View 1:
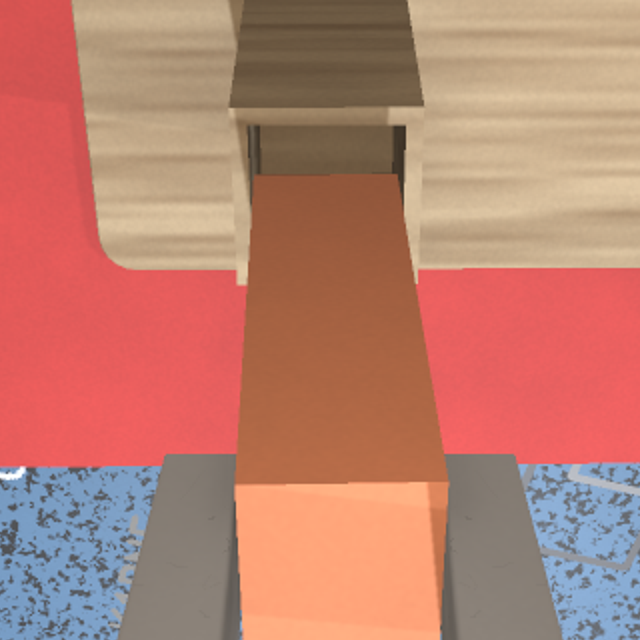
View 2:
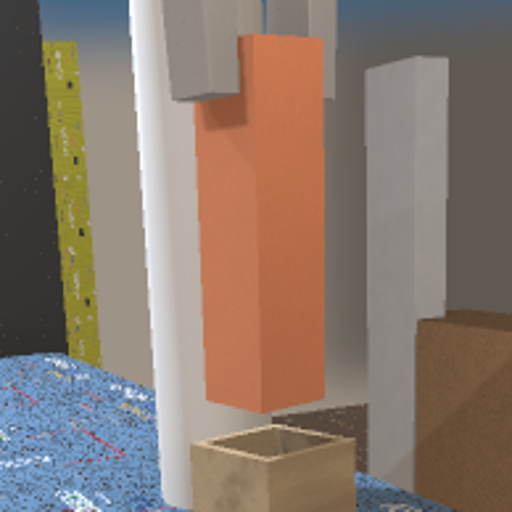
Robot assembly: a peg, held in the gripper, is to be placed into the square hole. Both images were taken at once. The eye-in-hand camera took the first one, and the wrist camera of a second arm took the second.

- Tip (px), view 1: (326, 241)
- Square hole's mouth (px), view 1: (327, 199)
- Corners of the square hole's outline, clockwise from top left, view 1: (247, 125), (406, 124), (401, 269), (253, 270)
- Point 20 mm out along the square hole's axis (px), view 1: (327, 275)
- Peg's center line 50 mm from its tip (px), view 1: (337, 472)
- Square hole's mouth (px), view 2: (271, 441)
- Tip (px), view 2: (265, 399)
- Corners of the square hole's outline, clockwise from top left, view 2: (204, 443), (274, 427), (339, 439), (268, 457)
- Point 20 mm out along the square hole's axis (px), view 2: (268, 338)
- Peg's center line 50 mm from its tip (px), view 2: (258, 127)
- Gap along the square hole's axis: 8.1 mm
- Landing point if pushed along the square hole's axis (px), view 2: (266, 440)
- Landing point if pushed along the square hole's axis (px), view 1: (325, 212)

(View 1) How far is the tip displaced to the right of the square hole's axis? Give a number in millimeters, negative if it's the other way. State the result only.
-0.2

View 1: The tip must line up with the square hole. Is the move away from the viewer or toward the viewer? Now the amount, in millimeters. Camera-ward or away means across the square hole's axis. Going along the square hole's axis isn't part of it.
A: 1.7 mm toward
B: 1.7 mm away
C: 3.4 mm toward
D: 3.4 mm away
A

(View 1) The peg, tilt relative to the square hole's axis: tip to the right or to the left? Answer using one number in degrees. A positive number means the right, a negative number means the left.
-1

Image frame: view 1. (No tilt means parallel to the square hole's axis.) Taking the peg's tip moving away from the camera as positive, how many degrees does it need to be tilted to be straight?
-2°

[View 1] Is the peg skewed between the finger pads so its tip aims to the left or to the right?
Left

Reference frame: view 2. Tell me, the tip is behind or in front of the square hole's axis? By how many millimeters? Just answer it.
Behind, 1.4 mm

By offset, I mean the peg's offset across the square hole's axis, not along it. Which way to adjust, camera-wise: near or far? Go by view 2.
Near.
